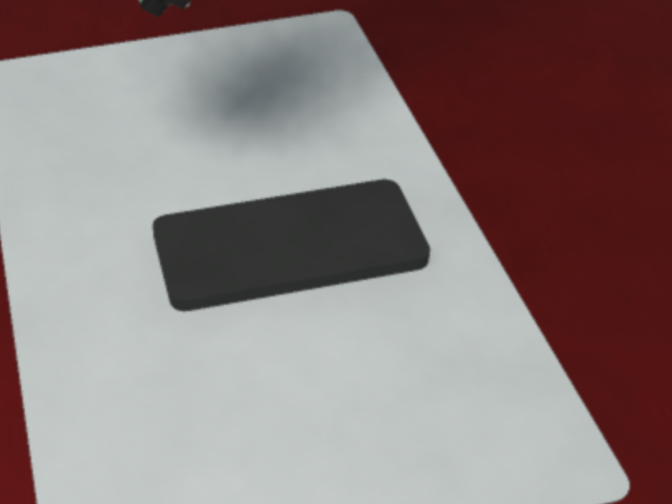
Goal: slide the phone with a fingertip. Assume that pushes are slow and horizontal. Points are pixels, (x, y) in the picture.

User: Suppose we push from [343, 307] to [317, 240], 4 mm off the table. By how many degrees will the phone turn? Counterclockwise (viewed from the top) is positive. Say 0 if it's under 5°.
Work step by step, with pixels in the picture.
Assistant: In the picture, it goes mostly up.
The center of mass is at [289, 241].
The push's line passes right of the center of mass.
Pushing up, right of the center of mass, turns it counterclockwise.
Answer: 30
